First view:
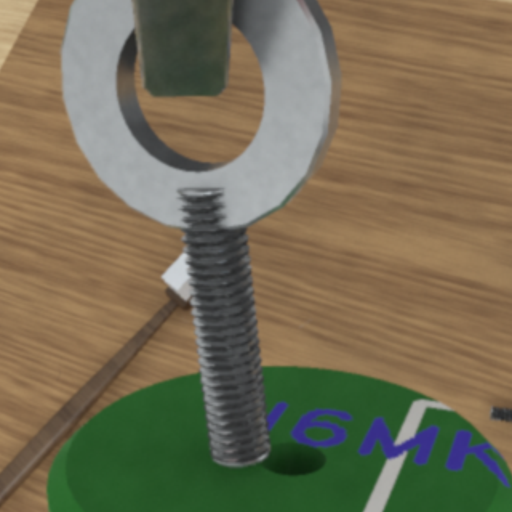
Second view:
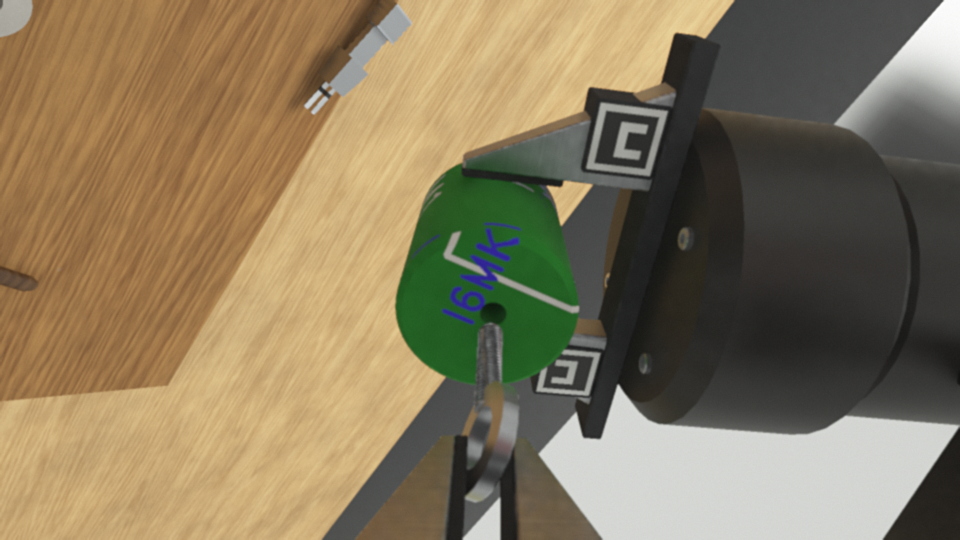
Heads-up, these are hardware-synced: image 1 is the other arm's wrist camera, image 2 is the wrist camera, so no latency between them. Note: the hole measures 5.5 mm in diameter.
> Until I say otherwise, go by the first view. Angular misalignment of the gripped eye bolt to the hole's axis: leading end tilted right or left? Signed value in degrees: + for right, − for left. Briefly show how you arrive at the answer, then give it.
Leading end at [241, 453]
20 mm back along its center line: [211, 209]
If it were straight, that would be at [241, 208]
The difference has a component of 30.1 px left
At about 13.89 px/mm, that's 30.1 / 13.89 = 2.2 mm
Its rear end leans asin(2.2 / 20) = 6° that way, so its leading end points right
Final answer: 6
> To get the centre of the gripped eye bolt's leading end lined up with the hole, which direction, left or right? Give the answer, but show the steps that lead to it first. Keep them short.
Leading end at [241, 453], hole at [292, 458]
Gap along the axis ≈ 0.4 mm
Pushed straight in, it lands at [241, 458]
Its miss has a component of 51.2 px left
Scale that way ≈ 12.35 px/mm
Offset = 51.2 / 12.35 = 4.1 mm
Final answer: right
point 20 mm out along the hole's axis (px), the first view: [299, 215]
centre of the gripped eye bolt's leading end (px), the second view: [490, 331]
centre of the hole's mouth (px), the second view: [493, 313]
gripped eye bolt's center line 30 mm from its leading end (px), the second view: [485, 447]
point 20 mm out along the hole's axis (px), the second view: [492, 374]
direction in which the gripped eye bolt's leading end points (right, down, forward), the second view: [0.04, -0.55, 0.83]
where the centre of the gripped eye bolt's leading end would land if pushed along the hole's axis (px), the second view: [490, 330]
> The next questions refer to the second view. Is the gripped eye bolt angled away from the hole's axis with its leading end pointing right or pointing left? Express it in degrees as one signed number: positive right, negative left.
1
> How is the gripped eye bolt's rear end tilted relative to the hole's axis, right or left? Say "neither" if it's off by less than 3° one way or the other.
neither
